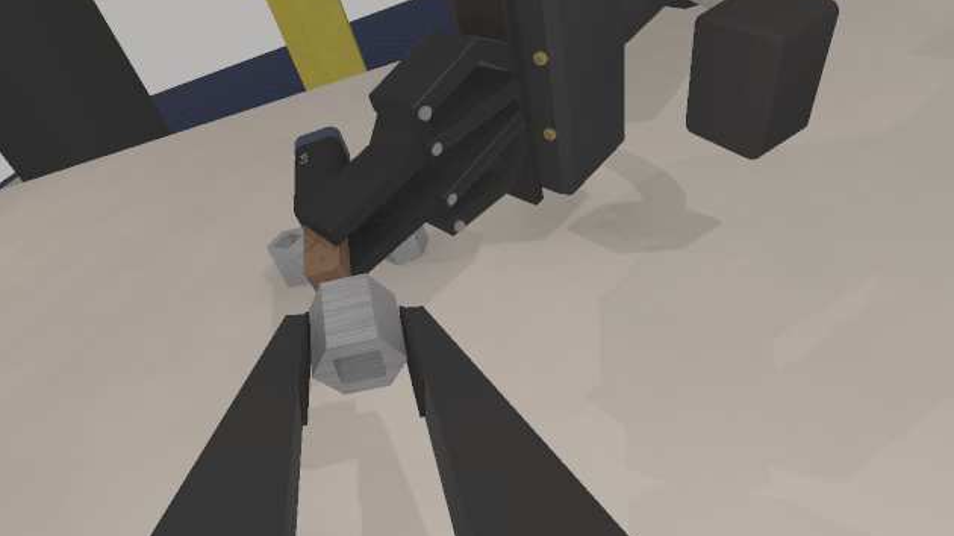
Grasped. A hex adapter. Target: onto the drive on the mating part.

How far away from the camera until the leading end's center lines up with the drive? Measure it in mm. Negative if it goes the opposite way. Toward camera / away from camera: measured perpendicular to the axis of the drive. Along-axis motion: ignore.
3.5
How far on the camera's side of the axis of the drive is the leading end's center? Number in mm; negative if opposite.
3.5
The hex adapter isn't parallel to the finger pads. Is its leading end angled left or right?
left
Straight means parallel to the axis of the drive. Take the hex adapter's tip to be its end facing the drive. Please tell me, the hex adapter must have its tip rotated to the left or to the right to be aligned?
To the right.
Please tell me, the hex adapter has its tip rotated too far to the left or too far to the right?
Too far to the left.
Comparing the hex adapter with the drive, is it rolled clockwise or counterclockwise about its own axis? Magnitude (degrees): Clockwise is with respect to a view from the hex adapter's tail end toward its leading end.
clockwise, 8.7 deg
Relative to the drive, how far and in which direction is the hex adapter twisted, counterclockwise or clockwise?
It's twisted 8.7° clockwise.
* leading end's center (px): (350, 302)
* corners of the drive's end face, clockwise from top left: (306, 275), (337, 267), (348, 286), (318, 294)
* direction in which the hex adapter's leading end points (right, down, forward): [-0.09, -0.66, 0.74]
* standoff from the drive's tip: 12.2 mm
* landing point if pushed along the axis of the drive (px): (348, 272)
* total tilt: 3.3 deg
